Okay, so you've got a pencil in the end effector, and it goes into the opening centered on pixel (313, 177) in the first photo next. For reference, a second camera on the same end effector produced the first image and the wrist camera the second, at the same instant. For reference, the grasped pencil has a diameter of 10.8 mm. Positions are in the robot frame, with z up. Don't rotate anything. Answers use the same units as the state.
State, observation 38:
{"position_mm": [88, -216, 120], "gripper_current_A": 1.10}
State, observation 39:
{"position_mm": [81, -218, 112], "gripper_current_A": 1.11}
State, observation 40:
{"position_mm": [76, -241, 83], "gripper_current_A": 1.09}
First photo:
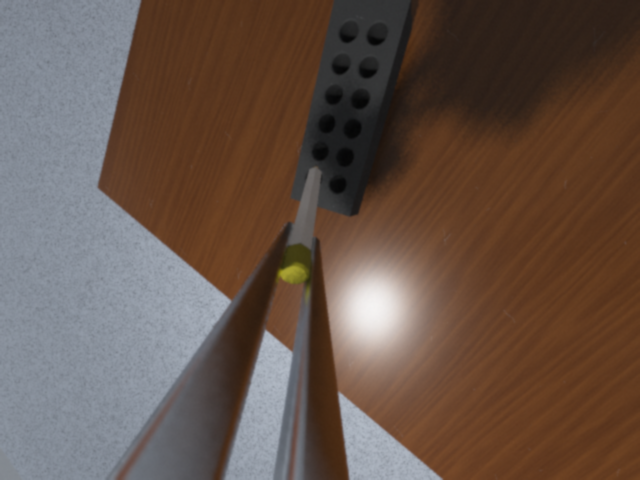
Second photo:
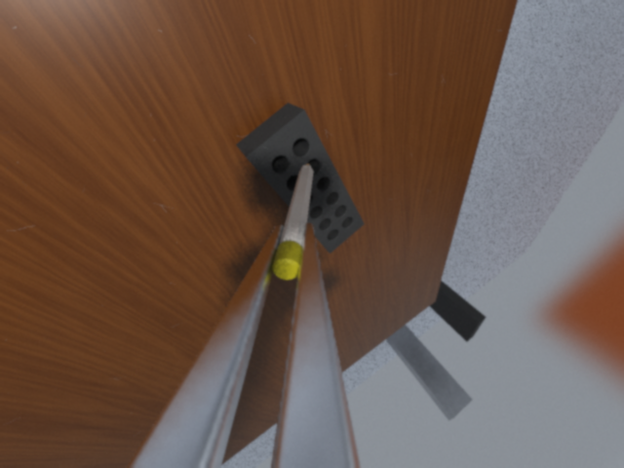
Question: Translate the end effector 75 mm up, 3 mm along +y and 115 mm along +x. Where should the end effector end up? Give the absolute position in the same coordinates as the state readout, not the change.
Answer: [191, -238, 158]
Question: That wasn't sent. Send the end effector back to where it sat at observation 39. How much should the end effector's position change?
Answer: [5, 23, 29]
